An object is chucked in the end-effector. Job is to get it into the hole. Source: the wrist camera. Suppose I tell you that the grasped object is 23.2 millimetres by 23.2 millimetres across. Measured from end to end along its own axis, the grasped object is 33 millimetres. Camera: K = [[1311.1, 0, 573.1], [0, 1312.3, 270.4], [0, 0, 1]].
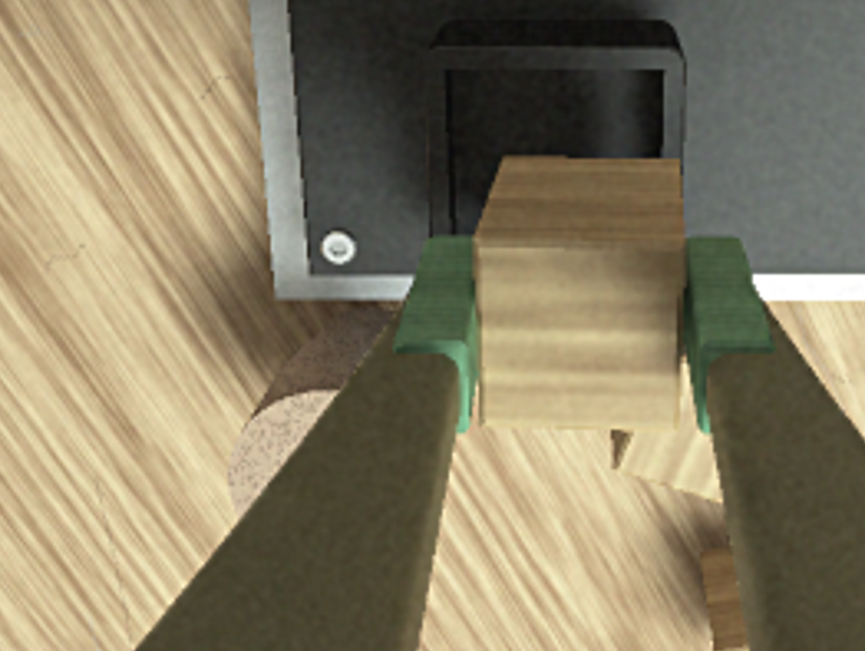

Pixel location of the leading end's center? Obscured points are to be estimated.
(591, 239)
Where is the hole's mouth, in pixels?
(555, 174)
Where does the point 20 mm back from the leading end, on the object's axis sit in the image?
(584, 295)
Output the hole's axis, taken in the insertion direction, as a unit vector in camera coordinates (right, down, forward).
[0.01, -0.36, 0.93]
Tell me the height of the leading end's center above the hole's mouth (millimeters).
9.1
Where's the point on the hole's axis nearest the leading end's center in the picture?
(553, 194)
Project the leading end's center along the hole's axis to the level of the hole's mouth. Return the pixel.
(591, 217)
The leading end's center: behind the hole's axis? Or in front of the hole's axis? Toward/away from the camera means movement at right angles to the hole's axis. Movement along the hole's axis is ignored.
behind
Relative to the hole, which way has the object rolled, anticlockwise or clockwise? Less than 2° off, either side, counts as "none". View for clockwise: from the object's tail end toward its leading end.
none
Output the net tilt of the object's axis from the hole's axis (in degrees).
3
